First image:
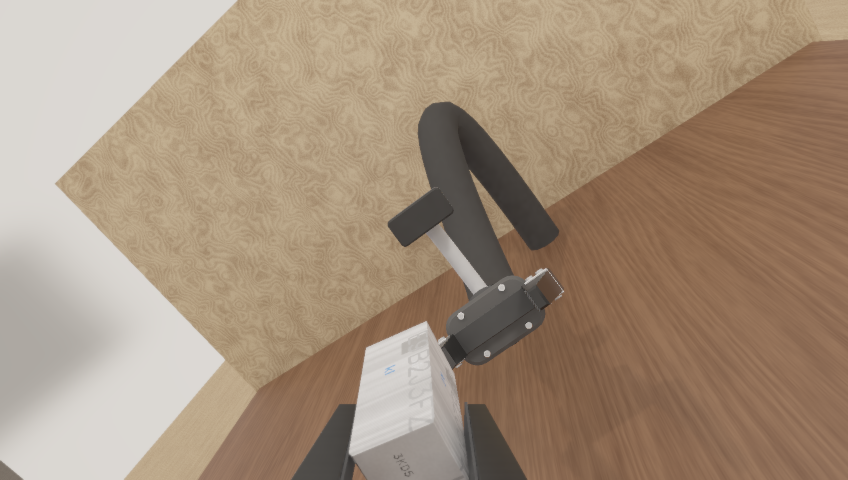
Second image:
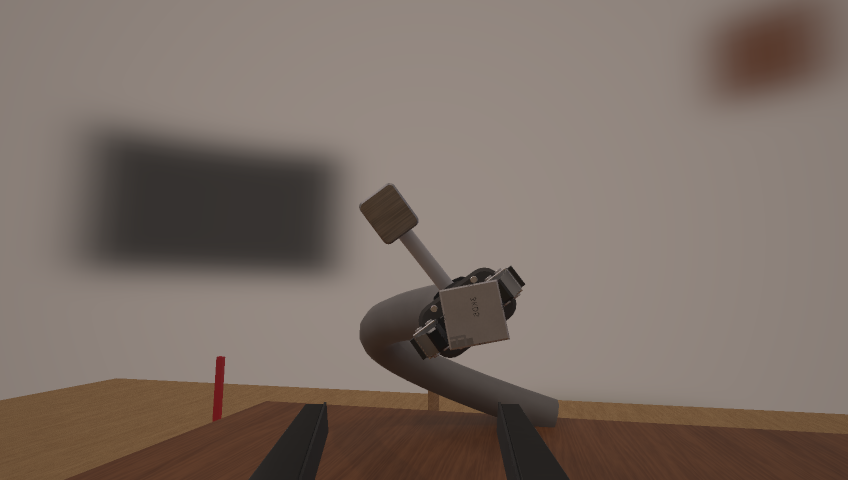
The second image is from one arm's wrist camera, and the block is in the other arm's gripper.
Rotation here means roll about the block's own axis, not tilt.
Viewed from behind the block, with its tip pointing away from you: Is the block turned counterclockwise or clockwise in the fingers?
counterclockwise
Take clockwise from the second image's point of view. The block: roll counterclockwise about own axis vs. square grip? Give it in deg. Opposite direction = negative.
-25.4
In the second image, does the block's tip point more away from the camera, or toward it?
toward
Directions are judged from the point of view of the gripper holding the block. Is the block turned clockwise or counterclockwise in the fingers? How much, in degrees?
counterclockwise, 25.4°
